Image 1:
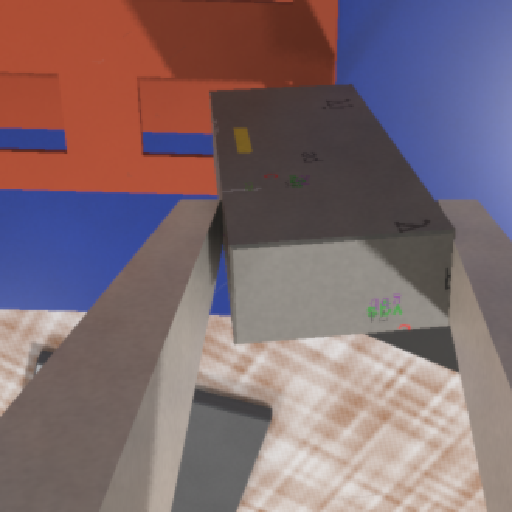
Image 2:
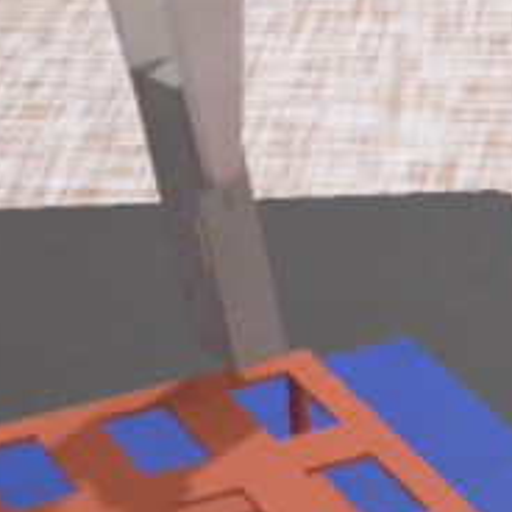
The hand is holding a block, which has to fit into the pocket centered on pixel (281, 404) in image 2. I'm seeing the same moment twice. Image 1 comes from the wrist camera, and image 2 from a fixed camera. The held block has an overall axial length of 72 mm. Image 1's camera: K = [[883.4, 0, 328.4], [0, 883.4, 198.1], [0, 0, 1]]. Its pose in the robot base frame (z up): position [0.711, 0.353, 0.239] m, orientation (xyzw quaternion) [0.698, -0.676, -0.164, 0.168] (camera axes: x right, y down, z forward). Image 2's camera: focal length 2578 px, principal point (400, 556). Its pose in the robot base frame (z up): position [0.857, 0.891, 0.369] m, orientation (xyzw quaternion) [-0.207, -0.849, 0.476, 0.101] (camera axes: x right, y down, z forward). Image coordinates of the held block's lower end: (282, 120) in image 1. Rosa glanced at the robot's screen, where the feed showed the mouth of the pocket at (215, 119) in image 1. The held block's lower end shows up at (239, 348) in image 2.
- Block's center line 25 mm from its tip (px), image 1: (298, 162)
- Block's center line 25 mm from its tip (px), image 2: (218, 253)
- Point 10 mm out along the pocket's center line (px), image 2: (279, 368)
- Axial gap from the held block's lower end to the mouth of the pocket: 10.3 mm
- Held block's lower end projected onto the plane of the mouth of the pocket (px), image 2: (242, 384)
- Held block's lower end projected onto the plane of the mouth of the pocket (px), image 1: (284, 101)

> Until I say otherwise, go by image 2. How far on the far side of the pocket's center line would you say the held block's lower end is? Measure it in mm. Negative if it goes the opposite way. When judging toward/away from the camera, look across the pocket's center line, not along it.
11.7

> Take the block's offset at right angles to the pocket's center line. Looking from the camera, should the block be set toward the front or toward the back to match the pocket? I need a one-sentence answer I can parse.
It should be set toward the front.

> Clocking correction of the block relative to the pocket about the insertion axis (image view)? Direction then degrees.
CW 2 deg

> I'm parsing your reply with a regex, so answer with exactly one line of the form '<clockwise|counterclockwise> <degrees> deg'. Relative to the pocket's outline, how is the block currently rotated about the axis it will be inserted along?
counterclockwise 2 deg

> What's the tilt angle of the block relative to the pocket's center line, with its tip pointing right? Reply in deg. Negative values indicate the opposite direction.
8

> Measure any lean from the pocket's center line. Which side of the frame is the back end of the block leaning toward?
Left

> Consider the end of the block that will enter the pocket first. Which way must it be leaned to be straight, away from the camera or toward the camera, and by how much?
Away from the camera, 6°
